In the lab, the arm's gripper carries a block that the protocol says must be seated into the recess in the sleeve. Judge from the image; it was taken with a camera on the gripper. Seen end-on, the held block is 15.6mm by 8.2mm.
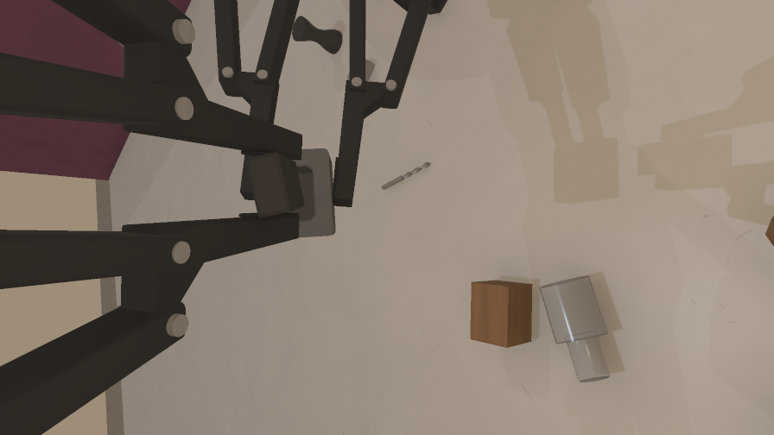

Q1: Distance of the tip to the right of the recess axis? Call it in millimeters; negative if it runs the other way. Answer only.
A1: 0

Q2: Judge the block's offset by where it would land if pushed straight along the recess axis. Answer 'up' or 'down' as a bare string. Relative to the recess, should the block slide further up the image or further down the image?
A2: down

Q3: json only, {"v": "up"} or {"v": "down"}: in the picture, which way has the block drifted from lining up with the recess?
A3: {"v": "up"}

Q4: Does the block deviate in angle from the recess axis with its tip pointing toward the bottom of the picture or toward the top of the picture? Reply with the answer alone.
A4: Up

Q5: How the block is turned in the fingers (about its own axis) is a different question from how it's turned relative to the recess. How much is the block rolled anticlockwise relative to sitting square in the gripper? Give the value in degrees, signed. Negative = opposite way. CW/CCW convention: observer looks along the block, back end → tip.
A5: 14

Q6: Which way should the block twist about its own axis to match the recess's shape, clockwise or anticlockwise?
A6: Clockwise

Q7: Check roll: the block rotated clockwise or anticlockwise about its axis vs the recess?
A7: Anticlockwise

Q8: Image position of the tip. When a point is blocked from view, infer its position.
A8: (288, 186)

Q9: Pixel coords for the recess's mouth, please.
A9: (296, 193)

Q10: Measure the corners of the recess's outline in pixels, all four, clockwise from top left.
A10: (276, 167), (312, 165), (315, 219), (279, 221)

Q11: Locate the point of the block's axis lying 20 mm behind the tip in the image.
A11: (279, 185)

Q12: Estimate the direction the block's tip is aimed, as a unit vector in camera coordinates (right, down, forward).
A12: [-0.08, -0.06, 0.99]

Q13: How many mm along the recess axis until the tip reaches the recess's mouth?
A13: Can't tell exactly when looking along the axis: probably 15 to 34 mm. A look from the side would settle it.

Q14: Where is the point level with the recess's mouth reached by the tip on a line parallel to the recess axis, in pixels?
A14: (295, 190)
